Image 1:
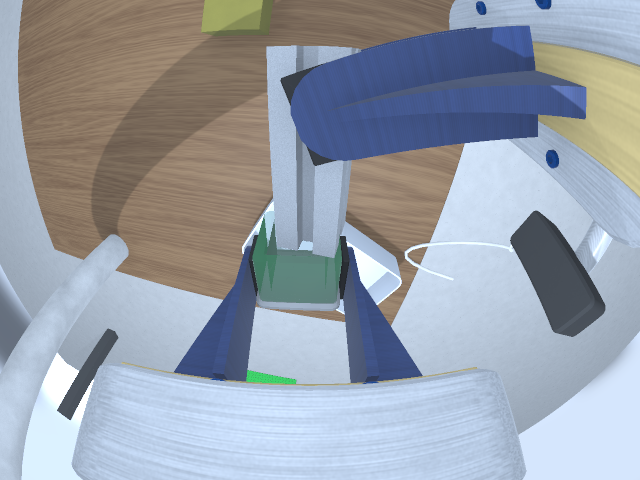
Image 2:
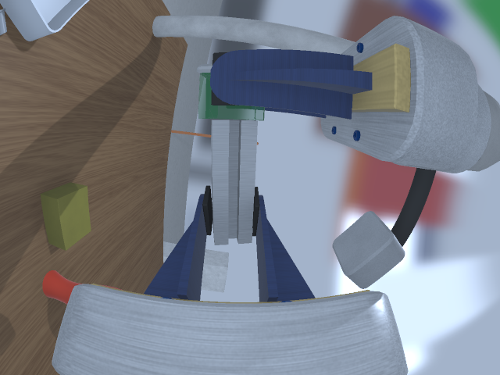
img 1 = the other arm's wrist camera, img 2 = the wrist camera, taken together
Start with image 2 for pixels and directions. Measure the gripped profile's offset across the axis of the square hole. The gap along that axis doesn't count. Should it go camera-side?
No.
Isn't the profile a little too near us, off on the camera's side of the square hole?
Yes
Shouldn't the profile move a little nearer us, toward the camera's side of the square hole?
No
